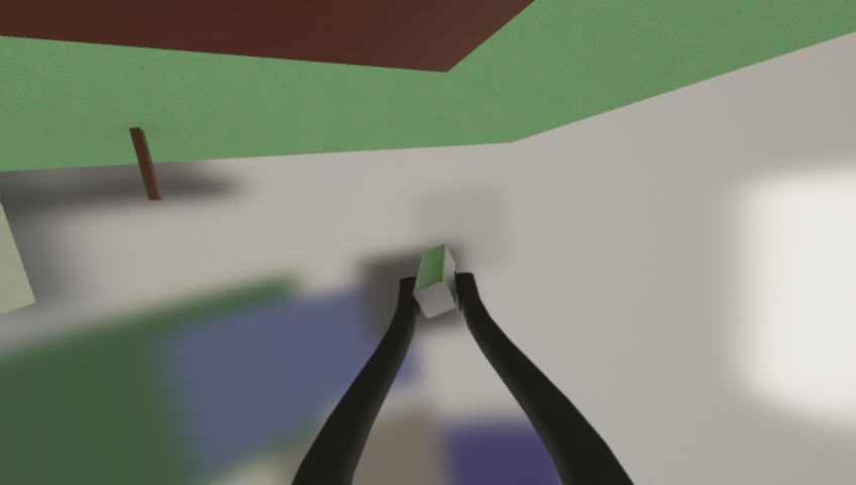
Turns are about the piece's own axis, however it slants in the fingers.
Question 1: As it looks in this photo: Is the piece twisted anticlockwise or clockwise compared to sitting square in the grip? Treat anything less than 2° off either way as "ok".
Anticlockwise
